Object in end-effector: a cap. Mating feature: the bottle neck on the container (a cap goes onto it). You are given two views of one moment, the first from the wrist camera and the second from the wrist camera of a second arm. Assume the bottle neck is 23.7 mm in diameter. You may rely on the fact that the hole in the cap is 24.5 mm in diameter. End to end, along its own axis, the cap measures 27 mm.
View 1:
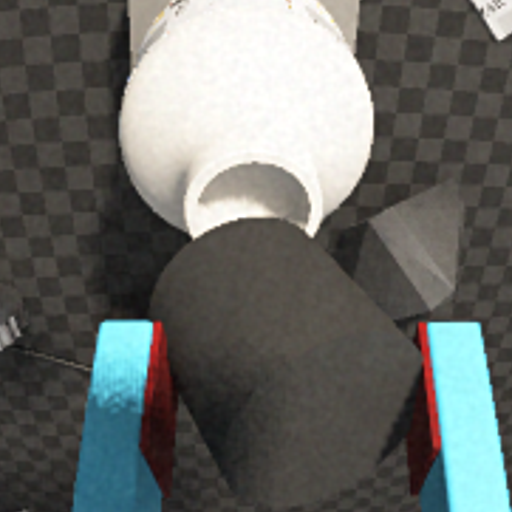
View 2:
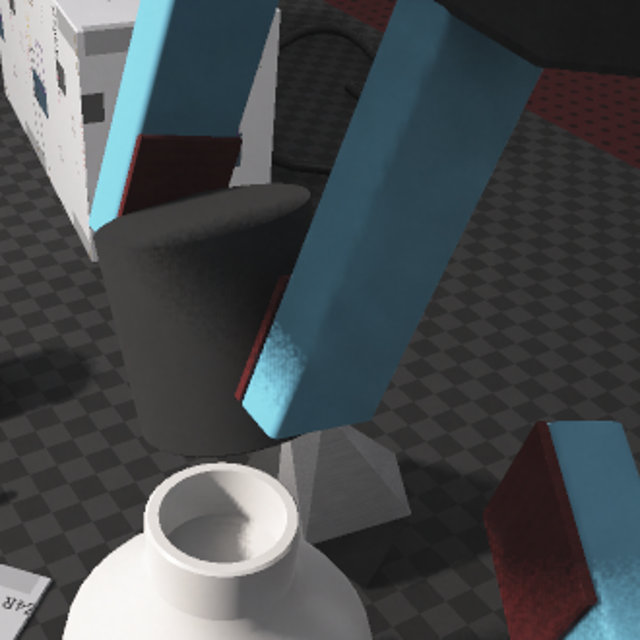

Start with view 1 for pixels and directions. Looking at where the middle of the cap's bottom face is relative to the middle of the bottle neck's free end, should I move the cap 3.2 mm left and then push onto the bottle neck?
No. That move goes the wrong way. Tilt the cap's rear end 20 deg left, pivoting on its leading end. Move the cap 3.2 mm right. Then slide it straight on.
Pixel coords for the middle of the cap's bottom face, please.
(239, 300)
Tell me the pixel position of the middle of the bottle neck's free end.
(253, 212)
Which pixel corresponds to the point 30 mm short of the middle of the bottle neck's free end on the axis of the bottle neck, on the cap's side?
(265, 331)
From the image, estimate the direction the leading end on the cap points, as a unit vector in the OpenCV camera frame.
[-0.50, -0.56, 0.66]
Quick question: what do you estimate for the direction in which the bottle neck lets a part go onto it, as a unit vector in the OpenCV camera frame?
[-0.16, -0.65, 0.74]
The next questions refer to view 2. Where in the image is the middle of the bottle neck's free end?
(222, 514)
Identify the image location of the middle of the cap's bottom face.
(241, 410)
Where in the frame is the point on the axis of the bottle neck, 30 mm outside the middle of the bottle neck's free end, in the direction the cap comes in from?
(228, 355)
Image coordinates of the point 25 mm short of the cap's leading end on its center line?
(204, 228)
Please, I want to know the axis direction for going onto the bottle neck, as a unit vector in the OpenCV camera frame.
[-0.03, 0.76, 0.65]
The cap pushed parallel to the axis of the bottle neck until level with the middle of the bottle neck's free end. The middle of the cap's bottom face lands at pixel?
(235, 526)
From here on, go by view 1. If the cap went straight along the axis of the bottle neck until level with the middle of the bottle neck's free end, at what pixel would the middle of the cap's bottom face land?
(235, 215)
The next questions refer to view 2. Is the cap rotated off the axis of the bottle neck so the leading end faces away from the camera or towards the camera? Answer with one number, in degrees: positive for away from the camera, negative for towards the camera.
-16
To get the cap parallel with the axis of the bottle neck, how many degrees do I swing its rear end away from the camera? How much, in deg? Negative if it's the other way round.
-16
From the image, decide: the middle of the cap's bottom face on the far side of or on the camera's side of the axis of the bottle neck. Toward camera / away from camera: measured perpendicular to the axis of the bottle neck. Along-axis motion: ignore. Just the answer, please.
Camera's side
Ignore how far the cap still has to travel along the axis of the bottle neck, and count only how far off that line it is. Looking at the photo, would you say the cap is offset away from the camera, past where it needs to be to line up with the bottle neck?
No
